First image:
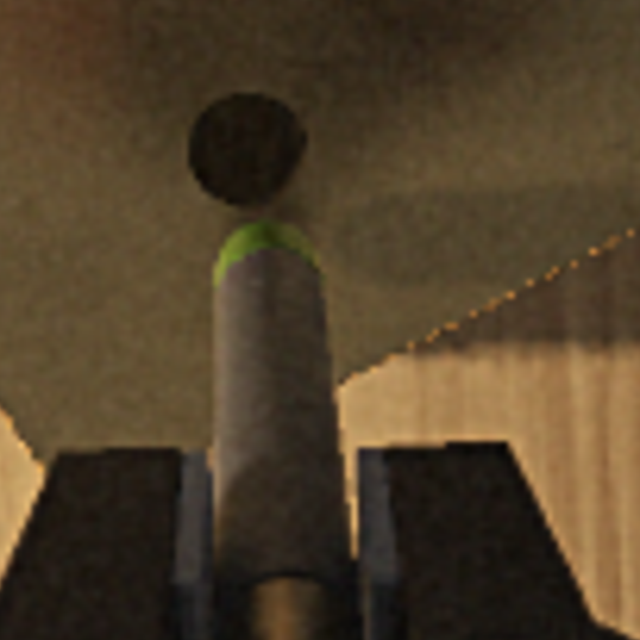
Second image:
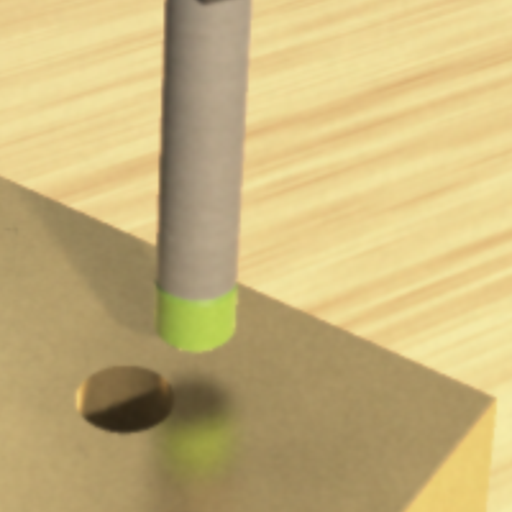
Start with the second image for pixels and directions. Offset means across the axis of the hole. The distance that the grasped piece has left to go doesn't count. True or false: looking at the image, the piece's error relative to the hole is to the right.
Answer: True
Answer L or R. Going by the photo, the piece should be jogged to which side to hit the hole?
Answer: L
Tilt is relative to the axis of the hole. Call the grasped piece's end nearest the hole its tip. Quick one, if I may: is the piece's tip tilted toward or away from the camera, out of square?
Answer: Toward
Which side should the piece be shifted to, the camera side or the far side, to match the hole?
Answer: The camera side, 6.2 mm.
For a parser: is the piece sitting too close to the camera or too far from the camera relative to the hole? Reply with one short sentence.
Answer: It is too far from the camera.
